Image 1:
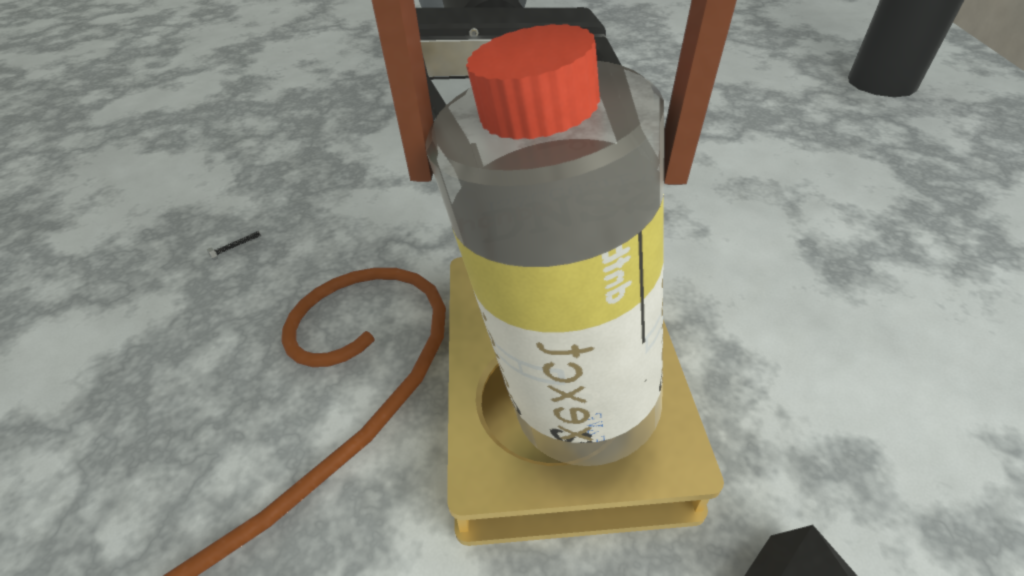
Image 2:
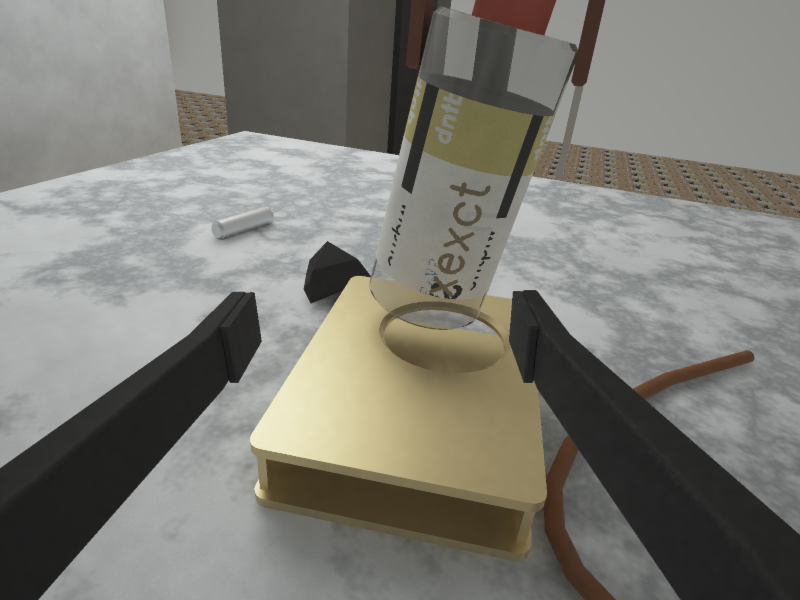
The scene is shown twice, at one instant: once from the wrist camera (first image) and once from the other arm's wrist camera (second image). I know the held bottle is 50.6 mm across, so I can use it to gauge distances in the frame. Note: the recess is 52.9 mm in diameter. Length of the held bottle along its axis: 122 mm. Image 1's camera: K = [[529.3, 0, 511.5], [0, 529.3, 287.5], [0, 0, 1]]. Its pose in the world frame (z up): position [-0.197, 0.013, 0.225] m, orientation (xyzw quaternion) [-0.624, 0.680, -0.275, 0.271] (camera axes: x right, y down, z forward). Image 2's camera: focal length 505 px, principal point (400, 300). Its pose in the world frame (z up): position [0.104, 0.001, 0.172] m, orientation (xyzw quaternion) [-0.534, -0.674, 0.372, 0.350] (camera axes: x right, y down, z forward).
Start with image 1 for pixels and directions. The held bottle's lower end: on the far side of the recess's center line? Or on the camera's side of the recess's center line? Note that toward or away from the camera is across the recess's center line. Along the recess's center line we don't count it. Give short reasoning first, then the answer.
Image 1: leading end at (587, 401), recess at (550, 395)
Image 2: leading end at (423, 298), recess at (444, 333)
Let g be the gap along the axis, d the offset away from image 1's camera, and s the offset to the right in image 1
s ≈ 13.5 mm
In image 1 it looks -1.2 mm out along the axis: 0.56 g + 0.83 d - 0.05 s = -1.2
In image 2 it looks 14.0 mm out along the axis: 0.85 g - 0.51 d + 0.14 s = 14.0
Solving: g = 9.9 mm, d = -7.3 mm
Final answer: camera's side
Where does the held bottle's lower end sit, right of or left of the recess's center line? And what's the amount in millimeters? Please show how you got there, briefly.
Leading end at (587, 401), recess at (550, 395)
Gap along the axis ≈ 9.9 mm
Pushed straight in, it lands at (585, 416)
Its miss has a component of 36.6 px right
Scale that way ≈ 2.71 px/mm
Offset = 36.6 / 2.71 = 13.5 mm
Final answer: right, 13.5 mm
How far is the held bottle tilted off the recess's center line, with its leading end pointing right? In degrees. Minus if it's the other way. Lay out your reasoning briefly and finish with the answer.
Leading end at (587, 401)
50 mm back along its center line: (571, 303)
If it were straight, that would be at (600, 302)
The difference has a component of 29.1 px left
At about 3.53 px/mm, that's 29.1 / 3.53 = 8.2 mm
Its rear end leans asin(8.2 / 50) = 9° that way, so its leading end points right
Final answer: +9
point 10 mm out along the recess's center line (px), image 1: (551, 379)
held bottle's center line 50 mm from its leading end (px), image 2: (456, 193)
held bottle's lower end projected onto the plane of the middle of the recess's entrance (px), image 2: (421, 317)
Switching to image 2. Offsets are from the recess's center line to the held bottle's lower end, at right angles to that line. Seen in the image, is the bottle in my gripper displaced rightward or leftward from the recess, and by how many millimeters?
Leftward, 10.8 mm
